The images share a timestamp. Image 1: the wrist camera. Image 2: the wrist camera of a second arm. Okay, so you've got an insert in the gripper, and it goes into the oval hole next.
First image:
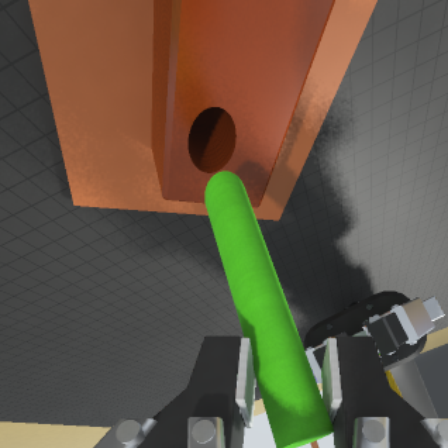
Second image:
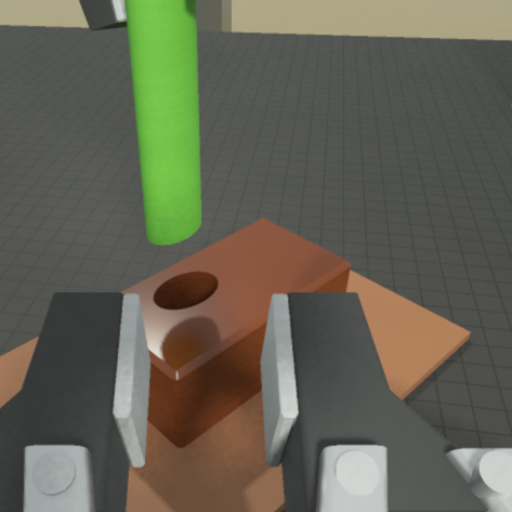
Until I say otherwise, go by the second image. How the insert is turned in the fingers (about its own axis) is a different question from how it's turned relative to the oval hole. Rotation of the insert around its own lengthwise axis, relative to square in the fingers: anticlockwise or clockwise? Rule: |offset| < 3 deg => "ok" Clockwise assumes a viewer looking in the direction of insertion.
Clockwise

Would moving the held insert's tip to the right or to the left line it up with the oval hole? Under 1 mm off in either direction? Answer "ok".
Right

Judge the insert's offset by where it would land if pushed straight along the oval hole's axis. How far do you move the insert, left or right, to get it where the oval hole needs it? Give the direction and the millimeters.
3 mm right

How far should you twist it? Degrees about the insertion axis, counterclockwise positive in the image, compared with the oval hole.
-17

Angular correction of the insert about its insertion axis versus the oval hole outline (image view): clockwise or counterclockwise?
clockwise

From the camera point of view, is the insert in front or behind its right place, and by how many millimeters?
In front, 2 mm

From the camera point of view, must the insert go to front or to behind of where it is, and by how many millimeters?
To behind, 2 mm

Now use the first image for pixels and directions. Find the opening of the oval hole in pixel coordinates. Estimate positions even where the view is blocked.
[212, 142]

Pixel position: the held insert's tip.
[225, 199]

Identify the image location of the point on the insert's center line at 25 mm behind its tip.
[243, 253]

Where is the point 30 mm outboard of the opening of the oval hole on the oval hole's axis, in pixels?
[231, 197]

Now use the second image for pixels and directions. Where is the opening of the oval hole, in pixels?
[186, 289]

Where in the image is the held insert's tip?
[174, 226]

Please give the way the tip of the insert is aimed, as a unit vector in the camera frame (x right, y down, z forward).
[0.02, 0.79, 0.61]

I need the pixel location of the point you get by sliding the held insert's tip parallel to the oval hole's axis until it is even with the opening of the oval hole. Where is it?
[178, 293]

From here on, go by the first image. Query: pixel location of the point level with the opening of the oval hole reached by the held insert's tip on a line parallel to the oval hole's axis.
[209, 150]
